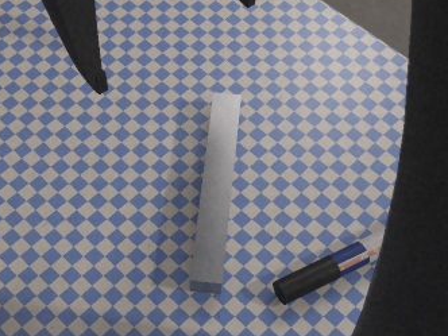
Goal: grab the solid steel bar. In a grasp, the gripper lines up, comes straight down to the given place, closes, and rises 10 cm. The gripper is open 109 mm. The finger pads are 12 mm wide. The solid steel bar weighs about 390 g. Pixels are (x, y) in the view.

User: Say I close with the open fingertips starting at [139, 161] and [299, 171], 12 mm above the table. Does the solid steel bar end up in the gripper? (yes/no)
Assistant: yes
